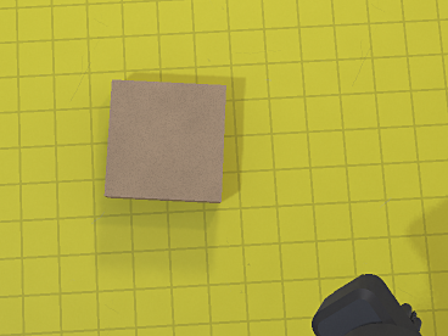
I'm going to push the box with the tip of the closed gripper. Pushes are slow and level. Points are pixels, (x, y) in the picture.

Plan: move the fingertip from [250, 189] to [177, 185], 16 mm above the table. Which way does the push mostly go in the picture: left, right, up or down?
left

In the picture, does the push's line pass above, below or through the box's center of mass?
Below it

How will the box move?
It slides, and turns clockwise by about 30° (seen from above).
